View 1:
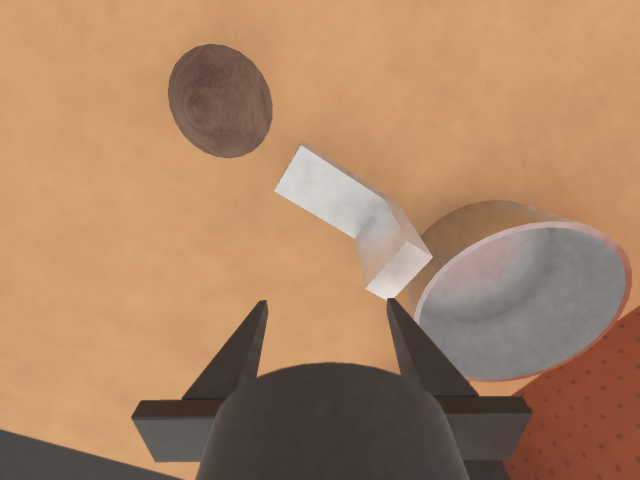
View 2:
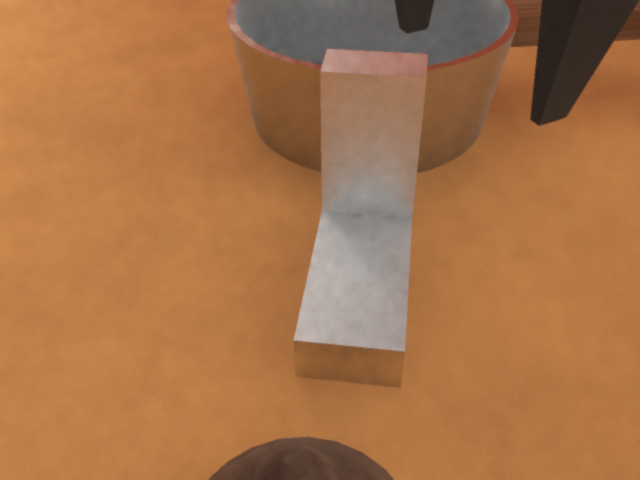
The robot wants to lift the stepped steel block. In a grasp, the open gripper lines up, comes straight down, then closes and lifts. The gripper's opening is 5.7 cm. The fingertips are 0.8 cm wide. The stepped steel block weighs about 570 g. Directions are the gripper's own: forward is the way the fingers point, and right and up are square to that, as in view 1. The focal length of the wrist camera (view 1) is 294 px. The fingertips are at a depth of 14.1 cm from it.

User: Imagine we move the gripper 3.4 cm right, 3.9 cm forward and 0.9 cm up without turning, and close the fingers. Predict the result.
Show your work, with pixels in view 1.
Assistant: Open fingertips: (335, 248) and (434, 246)
Their height above the table: 4.4 cm
Way in: clear.
The fingers overlap it by 2.8 cm from their tips.
Width at the pads: 2.9 cm
Once gripped, the pads press on it head-on.
Weight: about 570 g
Center of mass: (357, 215), 1.9 cm horizontally from the middle of where it's gripped
The pads can hold that.
Answer: It's held firmly, and lifts cleanly.
